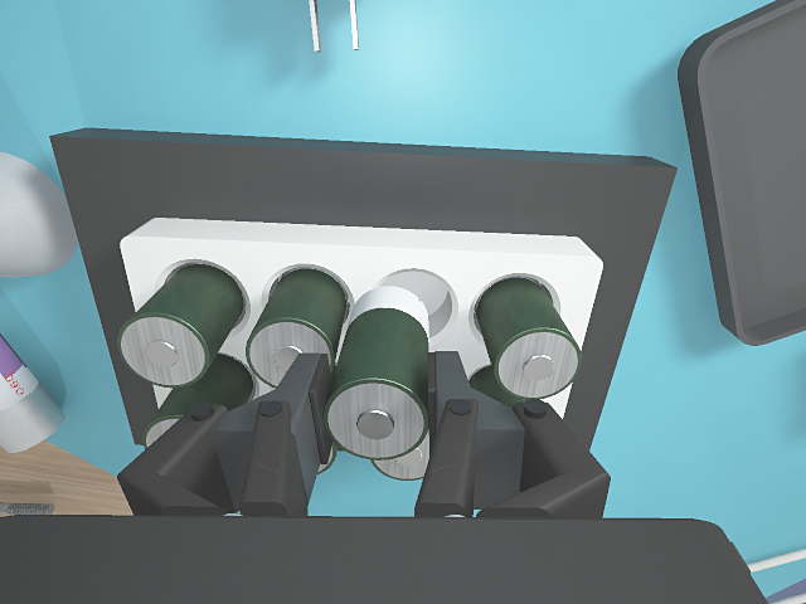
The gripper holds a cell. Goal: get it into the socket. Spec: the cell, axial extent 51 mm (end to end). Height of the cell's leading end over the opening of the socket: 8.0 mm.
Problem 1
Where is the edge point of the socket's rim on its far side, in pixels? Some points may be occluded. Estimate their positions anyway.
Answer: (412, 345)

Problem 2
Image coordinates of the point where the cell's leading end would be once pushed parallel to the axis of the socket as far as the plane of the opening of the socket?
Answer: (390, 309)

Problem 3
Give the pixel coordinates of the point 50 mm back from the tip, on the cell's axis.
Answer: (375, 422)

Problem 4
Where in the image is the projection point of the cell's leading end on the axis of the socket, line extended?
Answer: (412, 322)

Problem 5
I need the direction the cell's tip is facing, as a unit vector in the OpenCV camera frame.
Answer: [0.04, -0.46, 0.89]

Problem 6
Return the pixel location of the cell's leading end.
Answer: (389, 320)

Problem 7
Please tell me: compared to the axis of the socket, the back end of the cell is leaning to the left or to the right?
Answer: left

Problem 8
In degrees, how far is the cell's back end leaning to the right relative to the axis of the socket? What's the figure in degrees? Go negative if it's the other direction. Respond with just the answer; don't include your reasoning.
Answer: -3

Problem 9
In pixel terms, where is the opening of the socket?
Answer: (412, 310)

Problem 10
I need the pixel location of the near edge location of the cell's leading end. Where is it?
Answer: (388, 285)
